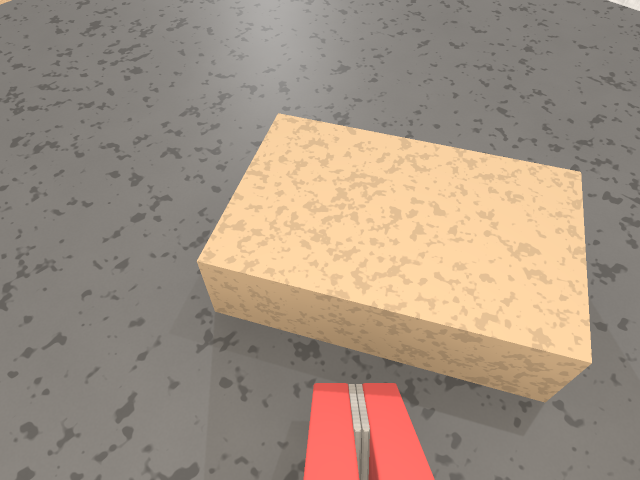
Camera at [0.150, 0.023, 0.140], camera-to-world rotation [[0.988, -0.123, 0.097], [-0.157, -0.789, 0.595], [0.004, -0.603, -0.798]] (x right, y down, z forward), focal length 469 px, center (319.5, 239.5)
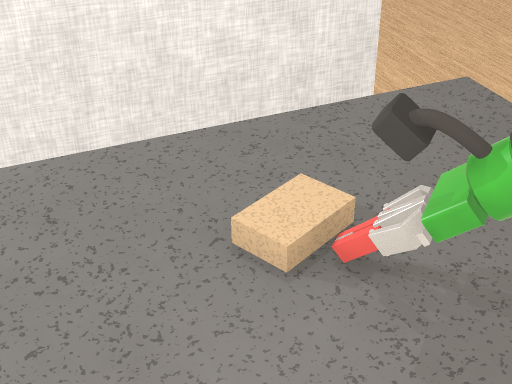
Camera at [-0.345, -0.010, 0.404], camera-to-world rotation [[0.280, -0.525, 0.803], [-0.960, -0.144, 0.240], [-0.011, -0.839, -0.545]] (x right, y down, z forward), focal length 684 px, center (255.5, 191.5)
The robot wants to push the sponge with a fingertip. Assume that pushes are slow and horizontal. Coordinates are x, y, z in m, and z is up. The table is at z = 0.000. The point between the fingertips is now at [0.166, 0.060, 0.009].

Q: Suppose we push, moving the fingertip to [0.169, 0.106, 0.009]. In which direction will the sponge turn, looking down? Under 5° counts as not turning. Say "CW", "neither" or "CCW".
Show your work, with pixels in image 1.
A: The push goes from [354, 416] to [335, 274].
In image 1, it goes mostly up.
The center of mass is at [397, 242]. Projected to the push's height, it's at [394, 252].
The push's line passes left of the center of mass.
Pushing up, left of the center of mass, turns it clockwise.
Answer: CW

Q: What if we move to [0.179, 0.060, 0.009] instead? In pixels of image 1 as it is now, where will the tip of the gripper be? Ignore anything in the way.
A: [398, 409]

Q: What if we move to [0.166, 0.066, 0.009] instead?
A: [350, 396]
